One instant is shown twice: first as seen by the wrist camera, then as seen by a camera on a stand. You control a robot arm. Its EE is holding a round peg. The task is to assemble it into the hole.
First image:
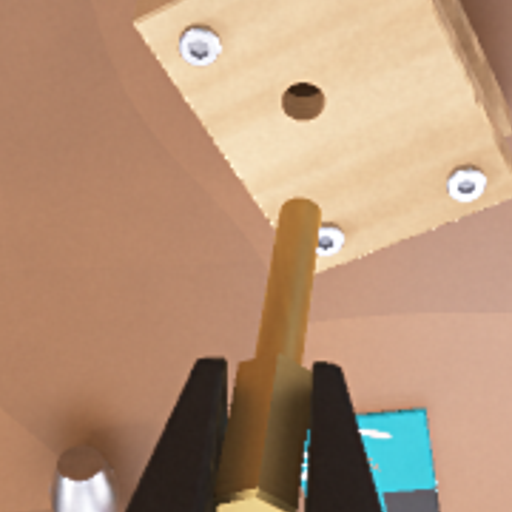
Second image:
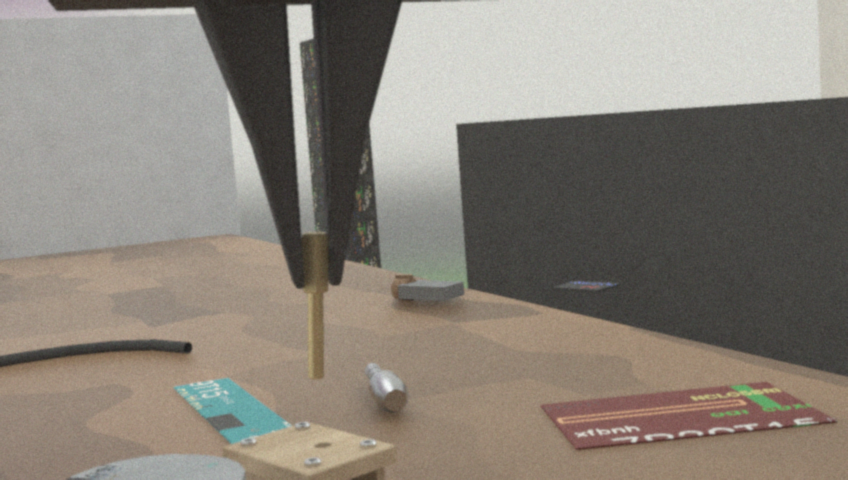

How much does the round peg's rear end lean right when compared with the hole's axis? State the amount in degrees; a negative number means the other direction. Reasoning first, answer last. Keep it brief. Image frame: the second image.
Tip at (316, 378)
30 mm back along its center line: (315, 271)
If it were straight, that would be at (306, 272)
The difference has a component of 8.3 px right
At about 3.63 px/mm, that's 8.3 / 3.63 = 2.3 mm
Its rear end leans asin(2.3 / 30) = 4° that way, so its tip points left
Answer: 4
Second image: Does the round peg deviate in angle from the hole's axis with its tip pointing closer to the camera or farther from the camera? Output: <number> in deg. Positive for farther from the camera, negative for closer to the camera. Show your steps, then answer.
If it were straight, the round peg would be seen about 77° from end-on
It's seen about 78° from end-on
Its rear end leans 78 - 77 = 1° farther from the camera, so its tip points closer to the camera
Answer: -1
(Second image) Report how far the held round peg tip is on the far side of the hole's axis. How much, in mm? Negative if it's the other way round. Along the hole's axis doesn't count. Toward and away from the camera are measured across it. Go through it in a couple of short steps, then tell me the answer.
The second image: tip at (316, 378), hole at (322, 445)
The first image: tip at (301, 211), hole at (303, 102)
Let g be the gap along the axis, d the offset away from the second image's camera, and s the offset to the right in the second image
s ≈ -0.2 mm
In the second image it looks 18.6 mm out along the axis: 0.96 g + 0.28 d = 18.6
In the first image it looks 11.1 mm out along the axis: 0.55 g + 0.83 d - 0.09 s = 11.1
Solving: g = 19.2 mm, d = 0.6 mm
Answer: 0.6
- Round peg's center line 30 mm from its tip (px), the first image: (268, 424)
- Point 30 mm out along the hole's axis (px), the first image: (297, 275)
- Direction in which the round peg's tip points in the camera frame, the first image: [0.12, -0.75, 0.65]
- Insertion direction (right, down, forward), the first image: [0.05, -0.75, 0.66]
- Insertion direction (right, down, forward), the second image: [0.07, 0.99, 0.11]
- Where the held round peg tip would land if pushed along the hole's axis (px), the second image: (322, 444)
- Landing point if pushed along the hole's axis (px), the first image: (304, 107)
